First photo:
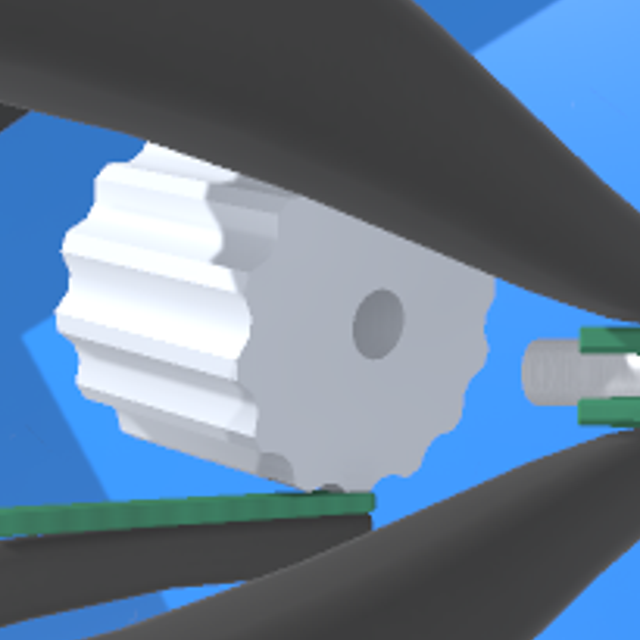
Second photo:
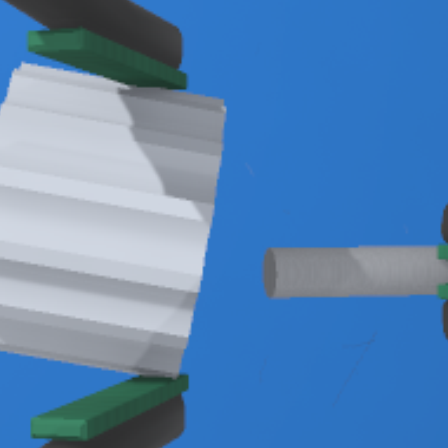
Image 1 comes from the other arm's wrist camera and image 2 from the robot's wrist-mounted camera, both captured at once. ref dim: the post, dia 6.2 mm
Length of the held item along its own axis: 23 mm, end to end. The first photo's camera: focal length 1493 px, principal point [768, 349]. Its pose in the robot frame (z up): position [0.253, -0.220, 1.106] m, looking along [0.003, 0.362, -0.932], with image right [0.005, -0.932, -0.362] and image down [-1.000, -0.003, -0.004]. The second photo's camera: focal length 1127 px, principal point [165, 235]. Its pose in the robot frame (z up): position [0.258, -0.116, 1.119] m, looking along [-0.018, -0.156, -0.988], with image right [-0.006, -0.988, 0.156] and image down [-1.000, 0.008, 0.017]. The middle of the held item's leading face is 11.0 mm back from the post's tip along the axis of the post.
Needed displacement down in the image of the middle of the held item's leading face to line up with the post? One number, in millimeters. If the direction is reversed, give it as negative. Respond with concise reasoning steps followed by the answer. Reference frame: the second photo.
Leading end at [198, 240], post at [269, 273]
Gap along the axis ≈ 11.0 mm
Pushed straight on, it lands at [291, 239]
Its miss has a component of 33.1 px up in the image
Scale that way ≈ 8.4 px/mm
Offset = 33.1 / 8.4 = 3.9 mm
Final answer: 3.9

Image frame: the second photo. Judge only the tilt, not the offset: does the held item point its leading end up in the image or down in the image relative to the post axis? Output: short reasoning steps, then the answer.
Leading end at [198, 240]
20 mm back along its center line: [23, 209]
If it were straight, that would be at [20, 242]
The difference has a component of 33.6 px up in the image
At about 8.99 px/mm, that's 33.6 / 8.99 = 3.7 mm
Its tail end leans asin(3.7 / 20) = 11° that way, so its leading end points down in the image
Final answer: down

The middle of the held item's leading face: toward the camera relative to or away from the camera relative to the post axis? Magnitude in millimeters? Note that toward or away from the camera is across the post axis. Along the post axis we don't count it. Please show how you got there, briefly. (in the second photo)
The second photo: leading end at [198, 240], post at [269, 273]
The first photo: leading end at [378, 324], post at [537, 372]
Let g be the gap along the axis, d the offset away from the second photo's camera, and s the offset downward in the second photo
s ≈ -3.9 mm
In the second photo it looks 8.0 mm out along the axis: 0.96 g + 0.27 d = 8.0
In the first photo it looks 14.2 mm out along the axis: 0.88 g - 0.47 d + 0.01 s = 14.2
Solving: g = 11.0 mm, d = -9.6 mm
Final answer: toward, 9.6 mm

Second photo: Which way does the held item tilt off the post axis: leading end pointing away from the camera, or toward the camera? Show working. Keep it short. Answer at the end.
If it were straight, the held item would be seen about 78° from end-on
It's seen about 86° from end-on
Its tail end leans 86 - 78 = 8° away from the camera, so its leading end points toward the camera
Final answer: toward

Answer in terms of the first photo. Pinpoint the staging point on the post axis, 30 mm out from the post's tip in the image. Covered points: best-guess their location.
[270, 369]

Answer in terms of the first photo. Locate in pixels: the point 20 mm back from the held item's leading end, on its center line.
[224, 288]

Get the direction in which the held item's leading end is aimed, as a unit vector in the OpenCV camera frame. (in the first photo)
[0.86, 0.18, -0.47]

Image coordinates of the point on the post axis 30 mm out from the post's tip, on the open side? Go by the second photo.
[24, 276]

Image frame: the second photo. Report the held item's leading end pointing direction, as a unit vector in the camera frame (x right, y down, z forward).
[0.98, 0.18, 0.03]

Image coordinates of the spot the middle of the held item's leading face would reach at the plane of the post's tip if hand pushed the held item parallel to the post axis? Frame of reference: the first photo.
[486, 324]
